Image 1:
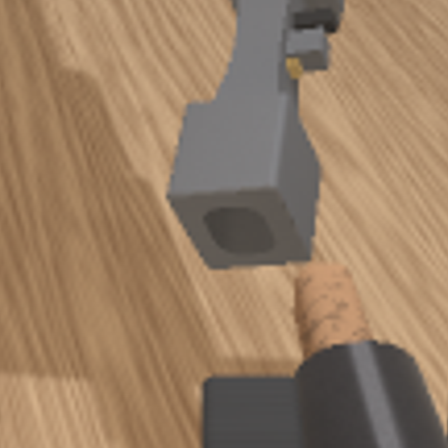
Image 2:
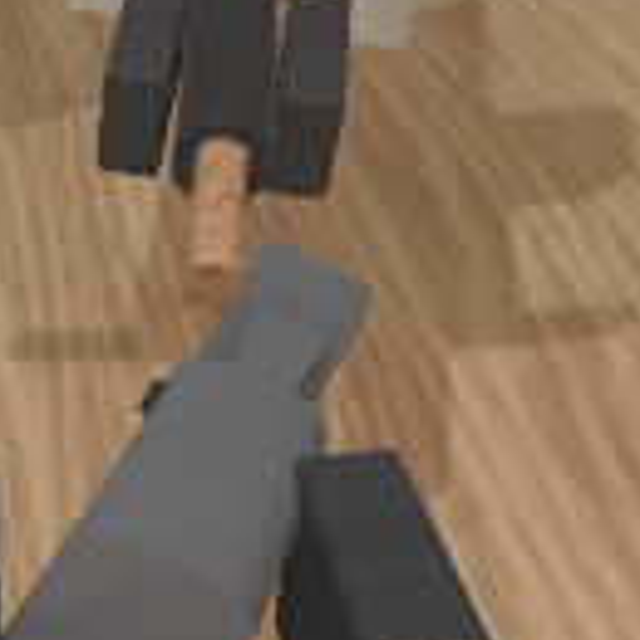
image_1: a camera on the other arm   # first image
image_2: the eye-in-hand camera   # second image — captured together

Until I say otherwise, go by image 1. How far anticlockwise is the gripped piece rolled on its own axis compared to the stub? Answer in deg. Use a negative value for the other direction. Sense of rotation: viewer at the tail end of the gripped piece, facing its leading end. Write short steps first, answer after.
Across its leading end, its midline runs from (185, 235) to (294, 226)
Matched to the stub, that would run from (182, 225) to (297, 236)
So it's rolled about 18° clockwise
Final answer: -18

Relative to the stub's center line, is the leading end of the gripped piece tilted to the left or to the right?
left

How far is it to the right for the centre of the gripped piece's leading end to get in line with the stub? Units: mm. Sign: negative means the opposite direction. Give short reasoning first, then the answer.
Leading end at (239, 231), stub at (322, 296)
Gap along the axis ≈ 7.5 mm
Pushed straight on, it lands at (245, 262)
Its miss has a component of 67.2 px to the left
Scale that way ≈ 9.47 px/mm
Offset = 67.2 / 9.47 = 7.1 mm
Final answer: 7.1

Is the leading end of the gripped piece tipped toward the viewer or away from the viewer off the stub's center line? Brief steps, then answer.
Leading end at (239, 231)
30 mm back along its center line: (270, 41)
If it were straight, that would be at (221, 130)
The difference has a component of 87.5 px toward the viewer
At about 7.08 px/mm, that's 87.5 / 7.08 = 12.4 mm
Its tail end leans asin(12.4 / 30) = 24° that way, so its leading end points away from the viewer
Final answer: away

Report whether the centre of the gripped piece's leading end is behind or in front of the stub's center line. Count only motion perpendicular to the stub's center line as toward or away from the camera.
in front

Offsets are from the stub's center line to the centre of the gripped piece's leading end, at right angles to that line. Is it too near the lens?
Yes

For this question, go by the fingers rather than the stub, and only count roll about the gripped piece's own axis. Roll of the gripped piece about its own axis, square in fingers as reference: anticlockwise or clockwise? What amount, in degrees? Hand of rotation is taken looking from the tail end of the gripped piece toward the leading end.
clockwise, 26 degrees
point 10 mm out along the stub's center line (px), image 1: (310, 254)
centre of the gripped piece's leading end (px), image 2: (288, 317)
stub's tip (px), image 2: (210, 289)
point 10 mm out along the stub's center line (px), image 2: (204, 355)
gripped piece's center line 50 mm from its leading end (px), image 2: (185, 523)
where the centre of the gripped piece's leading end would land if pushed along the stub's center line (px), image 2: (290, 267)

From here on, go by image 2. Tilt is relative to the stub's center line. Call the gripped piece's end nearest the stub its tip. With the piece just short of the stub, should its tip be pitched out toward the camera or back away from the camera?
Out toward the camera

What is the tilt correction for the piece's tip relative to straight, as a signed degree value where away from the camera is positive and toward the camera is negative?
-29°
